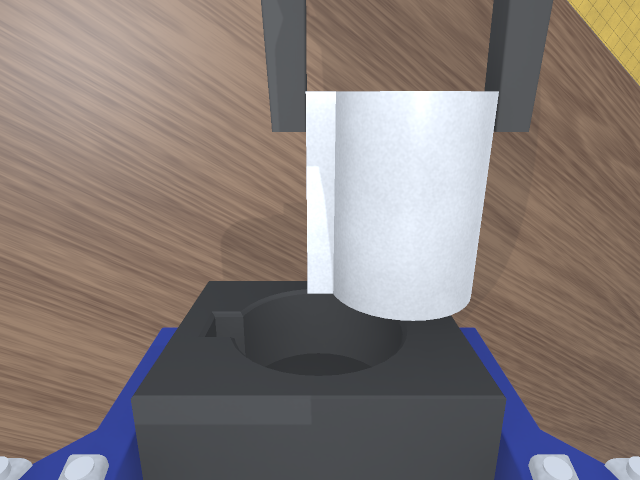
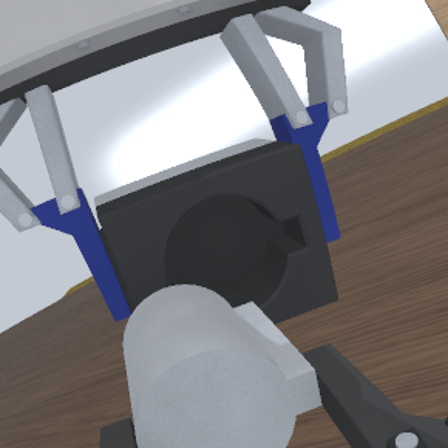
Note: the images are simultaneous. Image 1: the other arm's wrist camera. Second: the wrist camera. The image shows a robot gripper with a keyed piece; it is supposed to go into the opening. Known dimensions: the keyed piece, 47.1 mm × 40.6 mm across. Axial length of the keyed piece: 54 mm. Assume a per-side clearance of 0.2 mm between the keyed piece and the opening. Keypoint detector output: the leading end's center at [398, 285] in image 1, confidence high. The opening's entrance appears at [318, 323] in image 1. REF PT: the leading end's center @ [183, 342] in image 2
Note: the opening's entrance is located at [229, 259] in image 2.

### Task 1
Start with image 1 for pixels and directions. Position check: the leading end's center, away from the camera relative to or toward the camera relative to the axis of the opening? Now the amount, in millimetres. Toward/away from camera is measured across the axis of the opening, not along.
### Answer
away, 24.0 mm
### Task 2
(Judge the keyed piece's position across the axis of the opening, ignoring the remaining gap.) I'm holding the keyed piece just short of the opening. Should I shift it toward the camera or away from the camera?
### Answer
I should shift it toward the camera.
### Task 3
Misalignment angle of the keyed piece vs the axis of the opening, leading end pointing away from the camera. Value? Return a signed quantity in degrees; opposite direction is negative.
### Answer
+3
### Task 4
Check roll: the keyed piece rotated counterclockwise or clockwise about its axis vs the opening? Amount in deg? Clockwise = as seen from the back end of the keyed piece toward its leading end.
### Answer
0 degrees
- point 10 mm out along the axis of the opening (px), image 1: [318, 286]
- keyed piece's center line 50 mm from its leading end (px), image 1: [411, 108]
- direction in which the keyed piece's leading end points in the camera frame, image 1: [0.00, 0.94, 0.33]
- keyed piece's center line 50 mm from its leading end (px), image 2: [214, 417]
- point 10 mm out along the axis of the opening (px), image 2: [238, 268]
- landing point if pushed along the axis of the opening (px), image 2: [182, 341]
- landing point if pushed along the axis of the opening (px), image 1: [398, 288]
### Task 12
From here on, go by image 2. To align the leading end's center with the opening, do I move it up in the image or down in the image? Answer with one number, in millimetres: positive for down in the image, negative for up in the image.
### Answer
-29.1
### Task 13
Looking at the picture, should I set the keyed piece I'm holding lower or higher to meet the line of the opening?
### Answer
higher
